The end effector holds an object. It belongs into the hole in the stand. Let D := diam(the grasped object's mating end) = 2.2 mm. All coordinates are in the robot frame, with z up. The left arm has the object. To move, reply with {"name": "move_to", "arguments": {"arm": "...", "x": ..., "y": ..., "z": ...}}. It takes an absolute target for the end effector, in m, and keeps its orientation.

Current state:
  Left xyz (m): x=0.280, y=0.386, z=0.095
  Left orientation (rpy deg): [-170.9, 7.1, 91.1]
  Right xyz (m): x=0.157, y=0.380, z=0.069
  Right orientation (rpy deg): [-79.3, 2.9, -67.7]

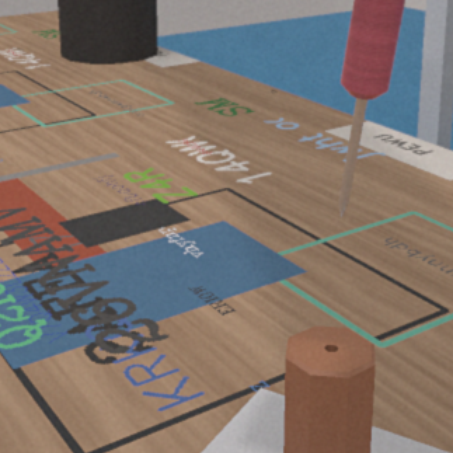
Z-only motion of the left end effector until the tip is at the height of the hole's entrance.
{"name": "move_to", "arguments": {"arm": "left", "x": 0.280, "y": 0.386, "z": 0.066}}

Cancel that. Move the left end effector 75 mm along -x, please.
{"name": "move_to", "arguments": {"arm": "left", "x": 0.205, "y": 0.386, "z": 0.095}}
